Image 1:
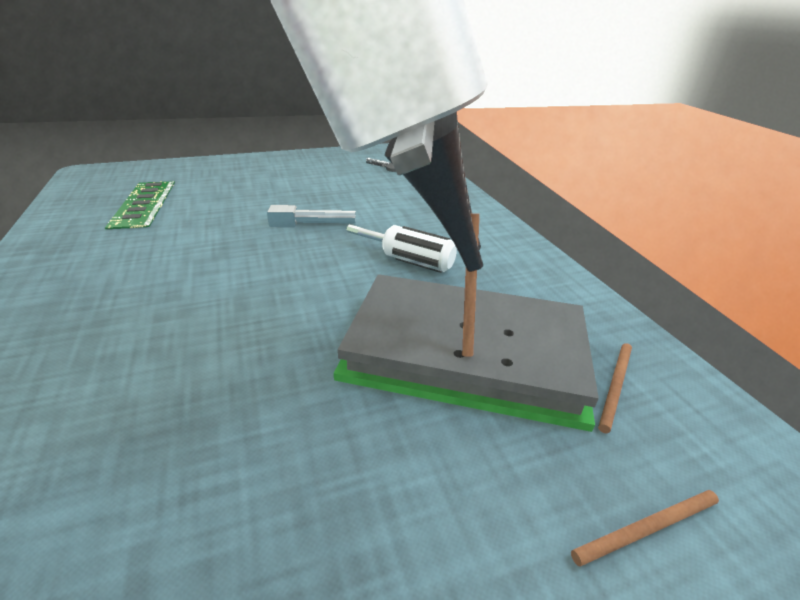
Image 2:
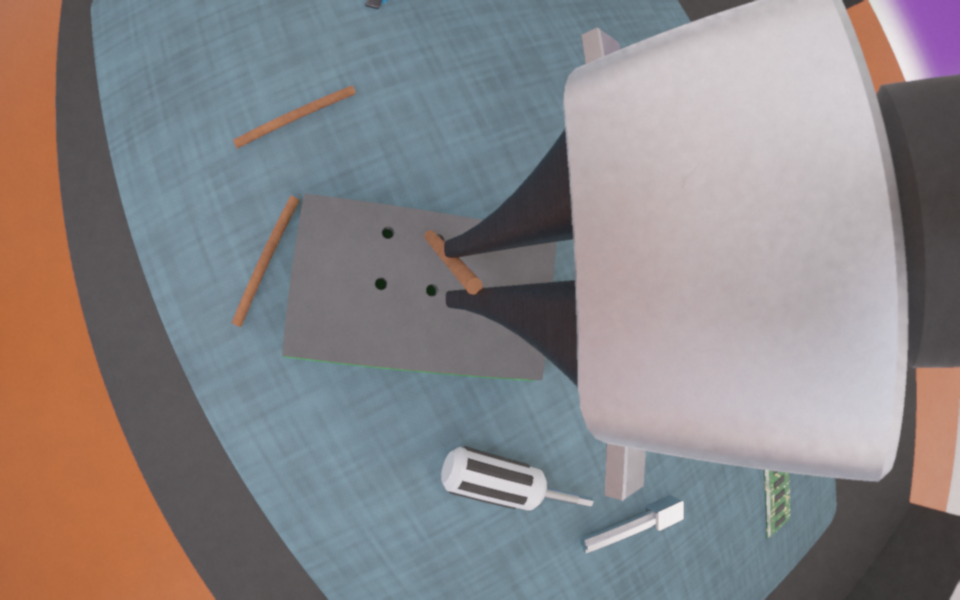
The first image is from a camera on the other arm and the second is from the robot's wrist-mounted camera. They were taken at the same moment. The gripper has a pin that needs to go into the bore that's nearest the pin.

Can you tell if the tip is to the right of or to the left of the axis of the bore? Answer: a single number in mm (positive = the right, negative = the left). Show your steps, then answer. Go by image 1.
Tip at (467, 354), bore at (459, 353)
Gap along the axis ≈ 1.2 mm
Pushed straight in, it lands at (467, 356)
Its miss has a component of 8.5 px to the right
Scale that way ≈ 2.18 px/mm
Offset = 8.5 / 2.18 = 3.9 mm
Answer: 3.9
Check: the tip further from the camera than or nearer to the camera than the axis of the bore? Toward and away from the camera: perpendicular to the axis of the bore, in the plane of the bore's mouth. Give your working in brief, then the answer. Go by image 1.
Image 1: tip at (467, 354), bore at (459, 353)
Image 2: tip at (430, 235), bore at (438, 240)
Let g be the gap along the axis, d the offset away from image 1's camera, and s the offset to the right in image 1
s ≈ 3.9 mm
In image 1 it looks 0.1 mm out along the axis: 0.75 g + 0.66 d - 0.01 s = 0.1
In image 2 it looks -1.4 mm out along the axis: 0.23 g - 0.73 d - 0.64 s = -1.4
Solving: g = 1.2 mm, d = -1.1 mm
Answer: nearer
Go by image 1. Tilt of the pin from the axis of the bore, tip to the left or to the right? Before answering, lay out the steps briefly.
Tip at (467, 354)
50 mm back along its center line: (472, 246)
If it were straight, that would be at (482, 260)
The difference has a component of 12.4 px to the left
At about 2.43 px/mm, that's 12.4 / 2.43 = 5.1 mm
Its rear end leans asin(5.1 / 50) = 6° that way, so its tip points to the right
Answer: right
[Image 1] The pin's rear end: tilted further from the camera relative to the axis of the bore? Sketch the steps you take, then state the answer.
If it were straight, the pin would be seen about 49° from end-on
It's seen about 71° from end-on
Its rear end leans 71 - 49 = 22° further from the camera, so its tip points nearer to the camera
Answer: yes
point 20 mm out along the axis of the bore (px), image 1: (464, 319)
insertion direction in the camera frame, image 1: [-0.03, 0.82, 0.58]
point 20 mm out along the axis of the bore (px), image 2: (447, 231)
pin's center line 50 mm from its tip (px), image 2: (461, 271)
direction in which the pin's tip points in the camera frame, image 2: [-0.31, -0.36, 0.88]
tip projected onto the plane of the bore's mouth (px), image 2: (429, 236)
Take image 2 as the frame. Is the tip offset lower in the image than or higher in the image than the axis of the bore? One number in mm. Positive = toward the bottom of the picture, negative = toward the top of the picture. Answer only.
-1.5
